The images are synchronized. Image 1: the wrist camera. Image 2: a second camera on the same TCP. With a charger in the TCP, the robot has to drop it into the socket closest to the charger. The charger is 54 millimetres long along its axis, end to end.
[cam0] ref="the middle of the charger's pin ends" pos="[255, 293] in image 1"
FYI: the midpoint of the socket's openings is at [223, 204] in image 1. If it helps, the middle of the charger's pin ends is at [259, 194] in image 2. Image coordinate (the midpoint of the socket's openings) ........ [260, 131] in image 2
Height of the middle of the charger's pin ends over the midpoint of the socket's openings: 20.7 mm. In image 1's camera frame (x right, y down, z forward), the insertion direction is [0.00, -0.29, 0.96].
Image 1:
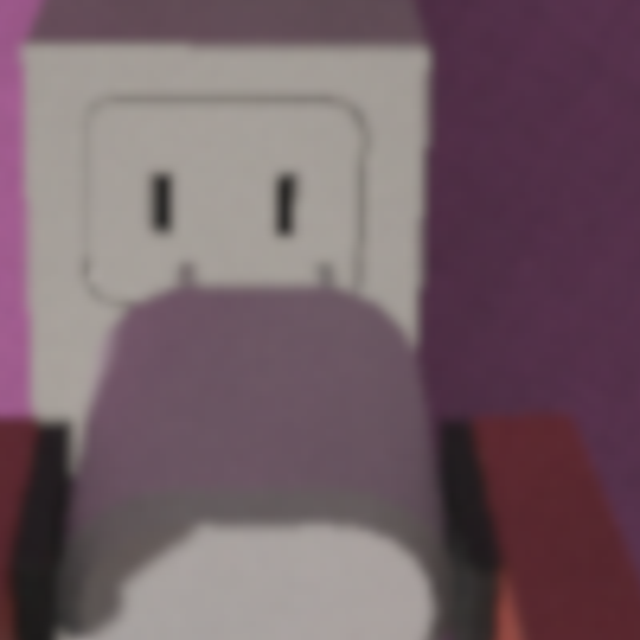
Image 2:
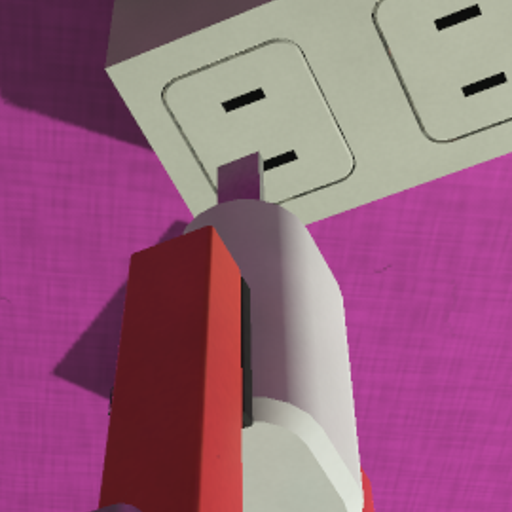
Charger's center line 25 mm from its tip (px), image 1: [255, 416]

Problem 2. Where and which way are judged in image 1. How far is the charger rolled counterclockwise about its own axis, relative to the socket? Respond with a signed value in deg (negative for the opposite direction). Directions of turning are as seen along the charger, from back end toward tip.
1
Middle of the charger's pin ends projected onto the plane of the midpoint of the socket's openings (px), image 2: [256, 113]
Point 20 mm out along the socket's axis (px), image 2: [263, 209]
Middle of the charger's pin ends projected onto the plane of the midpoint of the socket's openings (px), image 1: [255, 212]
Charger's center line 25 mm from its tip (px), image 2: [262, 312]
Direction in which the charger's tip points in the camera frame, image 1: [0.00, -0.29, 0.96]
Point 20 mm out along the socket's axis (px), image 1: [220, 281]
